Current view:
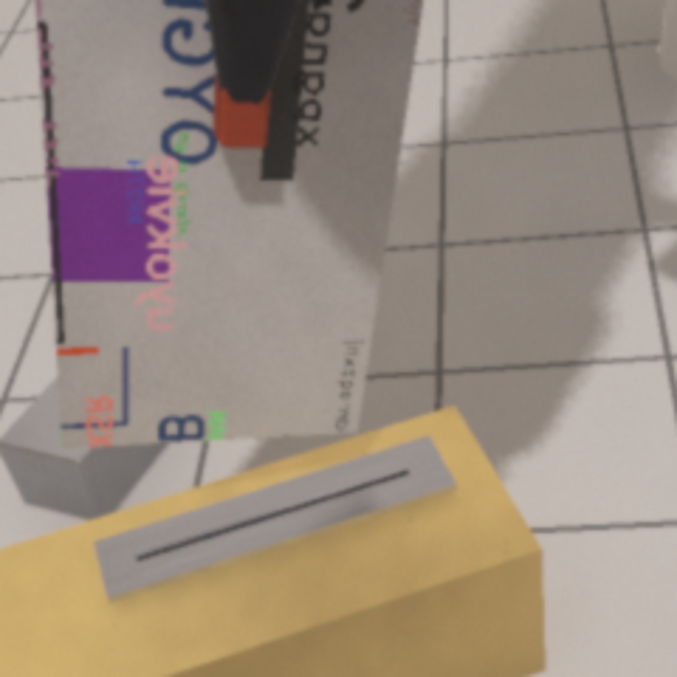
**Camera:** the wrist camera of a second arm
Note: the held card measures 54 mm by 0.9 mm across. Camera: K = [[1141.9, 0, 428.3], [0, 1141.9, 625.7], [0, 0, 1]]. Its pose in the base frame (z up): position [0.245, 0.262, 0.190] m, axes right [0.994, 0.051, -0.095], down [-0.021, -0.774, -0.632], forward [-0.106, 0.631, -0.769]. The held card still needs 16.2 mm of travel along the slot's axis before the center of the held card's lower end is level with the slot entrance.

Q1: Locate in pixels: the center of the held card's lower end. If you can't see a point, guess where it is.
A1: (215, 439)
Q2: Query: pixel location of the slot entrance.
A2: (275, 512)
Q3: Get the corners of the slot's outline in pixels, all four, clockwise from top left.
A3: (141, 553), (403, 469), (405, 473), (142, 558)
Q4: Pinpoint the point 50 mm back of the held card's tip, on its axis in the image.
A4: (229, 171)
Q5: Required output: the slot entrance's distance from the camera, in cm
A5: 22.2 cm
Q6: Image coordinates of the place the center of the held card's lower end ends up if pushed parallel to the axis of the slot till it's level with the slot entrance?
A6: (235, 502)
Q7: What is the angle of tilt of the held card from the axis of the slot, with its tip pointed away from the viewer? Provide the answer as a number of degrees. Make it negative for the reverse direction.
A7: -2
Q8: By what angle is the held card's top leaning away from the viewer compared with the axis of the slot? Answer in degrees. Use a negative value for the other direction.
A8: +2
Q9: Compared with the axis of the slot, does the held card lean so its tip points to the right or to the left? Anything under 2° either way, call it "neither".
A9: left
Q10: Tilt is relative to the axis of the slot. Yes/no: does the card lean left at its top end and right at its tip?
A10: no
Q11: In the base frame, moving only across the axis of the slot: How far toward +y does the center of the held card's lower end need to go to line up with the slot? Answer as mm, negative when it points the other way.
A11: -3.0
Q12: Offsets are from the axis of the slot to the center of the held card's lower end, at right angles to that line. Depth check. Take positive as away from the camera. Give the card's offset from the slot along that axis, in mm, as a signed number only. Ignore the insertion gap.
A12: +5.7
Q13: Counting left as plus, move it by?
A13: -6.7 mm
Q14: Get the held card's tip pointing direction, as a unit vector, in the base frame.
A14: [-0.26, -0.13, -0.96]
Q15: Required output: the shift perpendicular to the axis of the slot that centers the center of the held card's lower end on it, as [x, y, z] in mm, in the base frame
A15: [8.3, -3.0, 0.0]
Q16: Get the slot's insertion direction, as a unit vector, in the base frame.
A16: [0.00, 0.00, -1.00]
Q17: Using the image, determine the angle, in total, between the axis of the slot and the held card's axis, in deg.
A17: 17°
